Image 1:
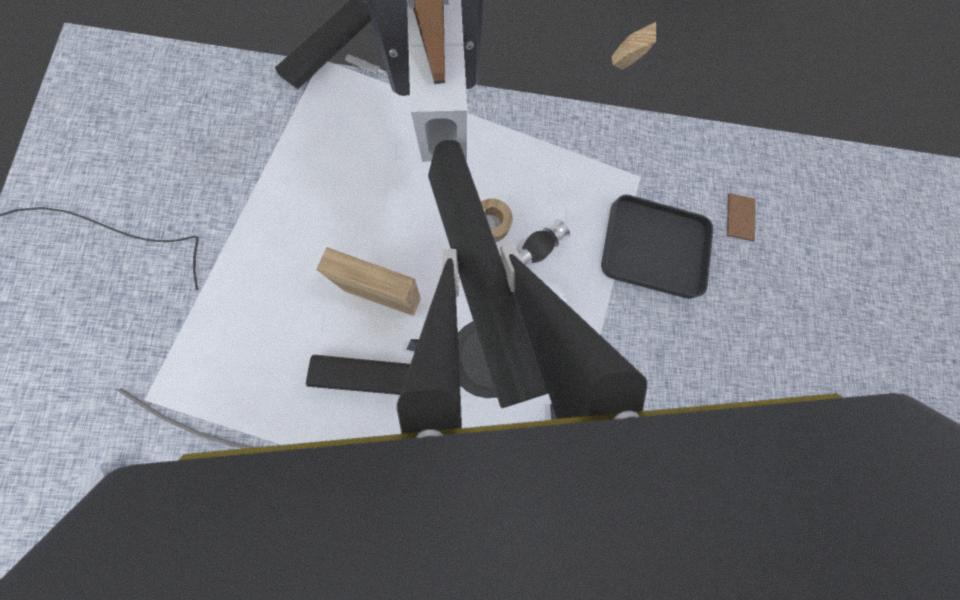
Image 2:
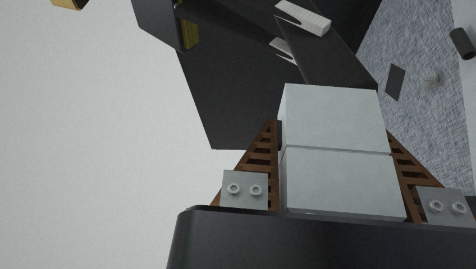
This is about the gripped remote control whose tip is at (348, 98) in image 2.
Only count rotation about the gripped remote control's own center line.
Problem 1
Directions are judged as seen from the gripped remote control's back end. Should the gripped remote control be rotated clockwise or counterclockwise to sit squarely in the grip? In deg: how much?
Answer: 17 degrees counterclockwise
